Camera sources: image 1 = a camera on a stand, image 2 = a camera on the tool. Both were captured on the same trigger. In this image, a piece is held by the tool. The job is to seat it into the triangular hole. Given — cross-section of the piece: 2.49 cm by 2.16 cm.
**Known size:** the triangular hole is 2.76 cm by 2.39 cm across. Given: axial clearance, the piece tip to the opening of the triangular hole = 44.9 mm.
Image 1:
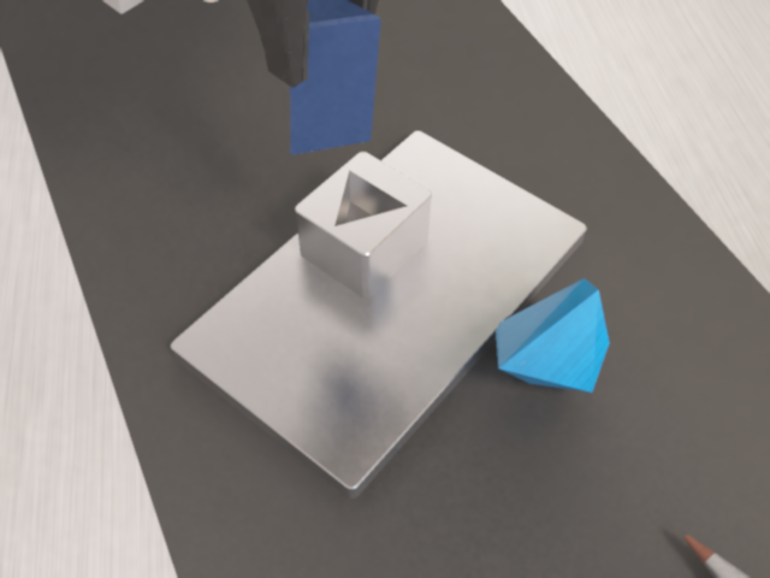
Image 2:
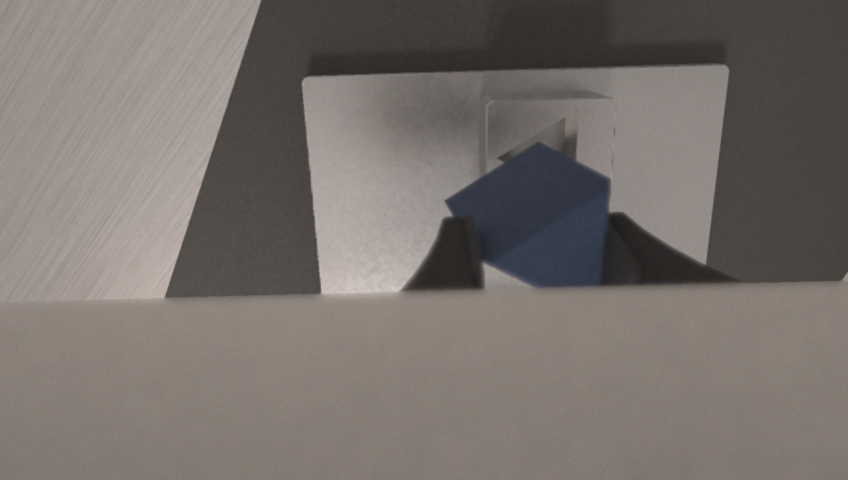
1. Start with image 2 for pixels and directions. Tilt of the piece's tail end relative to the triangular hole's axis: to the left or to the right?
right
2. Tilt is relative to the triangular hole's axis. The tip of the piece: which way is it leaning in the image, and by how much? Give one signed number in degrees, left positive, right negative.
6.6°
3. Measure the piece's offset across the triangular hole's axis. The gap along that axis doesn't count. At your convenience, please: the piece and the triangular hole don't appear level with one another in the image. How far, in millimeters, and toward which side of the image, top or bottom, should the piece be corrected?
Toward the top, 0.9 mm
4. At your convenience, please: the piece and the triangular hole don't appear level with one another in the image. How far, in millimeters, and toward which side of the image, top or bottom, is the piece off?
Toward the bottom, 0.9 mm
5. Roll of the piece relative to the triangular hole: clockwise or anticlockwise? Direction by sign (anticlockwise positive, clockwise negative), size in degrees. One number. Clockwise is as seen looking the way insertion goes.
0.0
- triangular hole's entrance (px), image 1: x=364, y=200
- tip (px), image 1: x=323, y=135
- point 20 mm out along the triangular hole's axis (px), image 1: x=363, y=160
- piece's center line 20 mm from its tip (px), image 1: x=325, y=79
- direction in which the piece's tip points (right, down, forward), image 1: [-0.08, 0.66, 0.74]
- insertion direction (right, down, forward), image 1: [-0.01, 0.59, 0.81]
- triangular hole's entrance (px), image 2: x=549, y=156
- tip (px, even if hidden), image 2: x=505, y=196
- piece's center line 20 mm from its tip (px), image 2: x=528, y=219
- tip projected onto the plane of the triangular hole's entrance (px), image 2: x=487, y=159
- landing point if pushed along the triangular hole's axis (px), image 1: x=329, y=232
